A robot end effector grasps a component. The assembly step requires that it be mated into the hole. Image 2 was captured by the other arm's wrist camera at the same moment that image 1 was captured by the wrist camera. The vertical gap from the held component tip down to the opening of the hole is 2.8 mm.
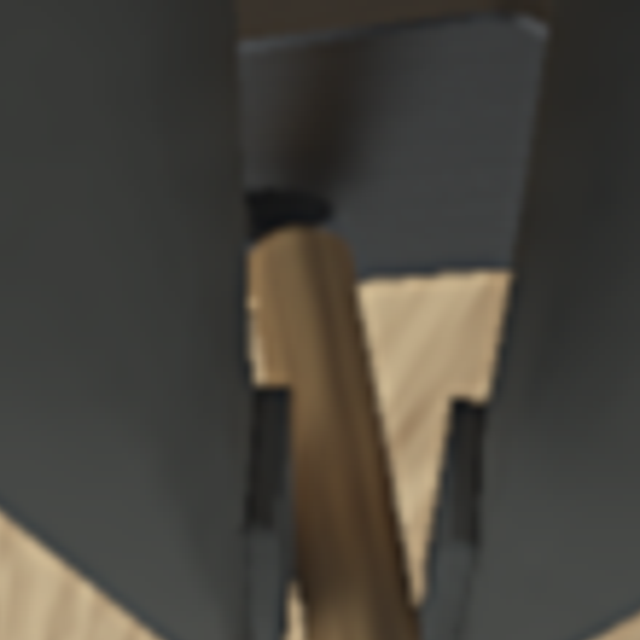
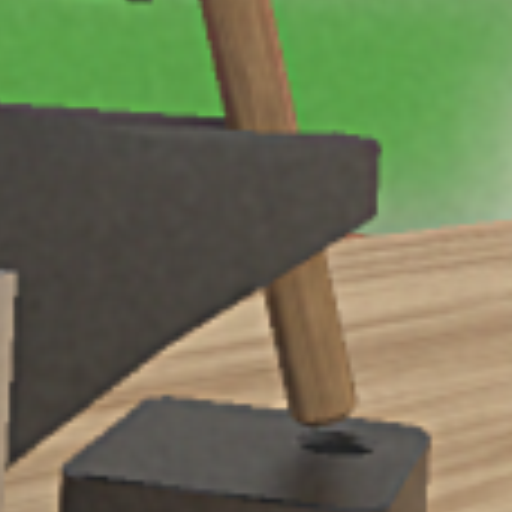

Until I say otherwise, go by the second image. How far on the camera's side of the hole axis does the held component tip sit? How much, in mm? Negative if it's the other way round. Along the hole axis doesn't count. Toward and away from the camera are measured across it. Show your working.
The second image: tip at [326, 419], hole at [337, 443]
The first image: tip at [297, 248], hole at [280, 218]
Let g be the gap along the axis, d the offset away from the second image's camera, and s the offset to the right in the second image
s ≈ -1.5 mm
In the second image it looks 2.8 mm out along the axis: 0.96 g + 0.27 d = 2.8
In the first image it looks 1.6 mm across the axis (right is positive): 0.55 d - 0.83 s = 1.6
Solving: g = 2.7 mm, d = 0.6 mm
Answer: -0.6
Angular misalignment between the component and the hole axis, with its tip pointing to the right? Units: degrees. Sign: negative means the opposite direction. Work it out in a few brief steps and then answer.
Tip at [326, 419]
50 mm back along its center line: [241, 28]
If it were straight, that would be at [351, 19]
The difference has a component of 109.1 px to the left
At about 8.14 px/mm, that's 109.1 / 8.14 = 13.4 mm
Its back end leans asin(13.4 / 50) = 16° that way, so its tip points to the right
Answer: 16
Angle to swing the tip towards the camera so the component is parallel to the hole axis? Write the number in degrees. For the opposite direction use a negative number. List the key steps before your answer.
If it were straight, the component would be seen about 75° from end-on
It's seen about 73° from end-on
Its back end leans 75 - 73 = 2° nearer to the camera, so its tip points further from the camera
Answer: 2
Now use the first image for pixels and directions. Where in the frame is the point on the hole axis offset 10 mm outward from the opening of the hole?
[271, 329]
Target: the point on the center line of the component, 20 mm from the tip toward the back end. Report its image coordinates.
[333, 458]
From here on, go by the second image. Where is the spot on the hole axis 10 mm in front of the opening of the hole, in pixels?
[342, 363]
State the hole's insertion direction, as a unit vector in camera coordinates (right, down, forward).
[-0.06, 1.00, 0.04]
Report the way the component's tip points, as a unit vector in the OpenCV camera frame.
[0.21, 0.97, 0.08]
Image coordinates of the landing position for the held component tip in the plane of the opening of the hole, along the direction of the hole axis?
[324, 441]
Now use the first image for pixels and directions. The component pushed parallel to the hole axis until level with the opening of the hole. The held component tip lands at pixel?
[299, 218]
